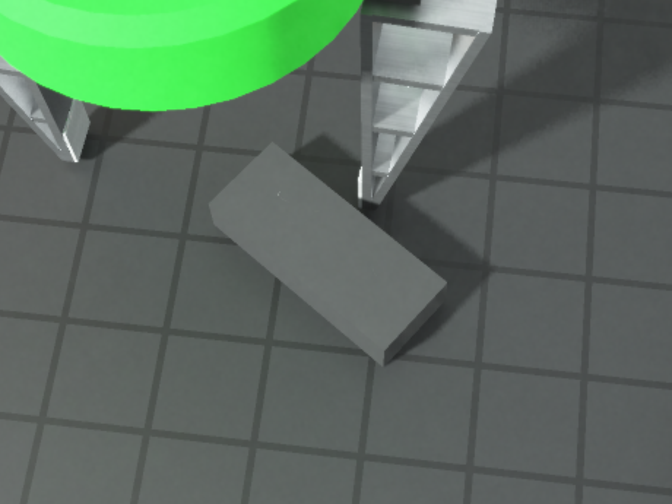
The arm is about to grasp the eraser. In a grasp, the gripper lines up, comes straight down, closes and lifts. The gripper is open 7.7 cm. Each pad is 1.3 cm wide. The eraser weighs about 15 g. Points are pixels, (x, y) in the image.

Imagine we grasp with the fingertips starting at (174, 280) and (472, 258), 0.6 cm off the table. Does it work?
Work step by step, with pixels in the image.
Way in: clear.
The fingers overlap it by 0.7 cm from their tips.
Width at the pads: 3.1 cm
Once gripped, the pads press on it about 5° from head-on.
Weight: about 15 g
Center of mass: (326, 252), 0.6 cm horizontally from the middle of where it's gripped
The pads can hold that.
Answer: Yes.
